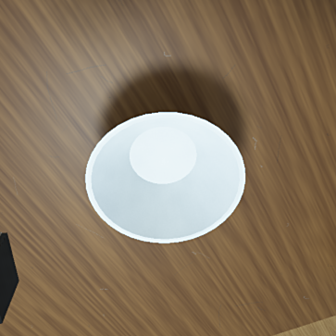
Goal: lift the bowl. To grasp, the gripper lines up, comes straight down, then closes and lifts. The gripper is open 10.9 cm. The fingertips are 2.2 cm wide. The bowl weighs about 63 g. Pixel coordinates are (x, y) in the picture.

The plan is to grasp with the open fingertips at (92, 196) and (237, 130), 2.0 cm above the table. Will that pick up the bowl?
Yes
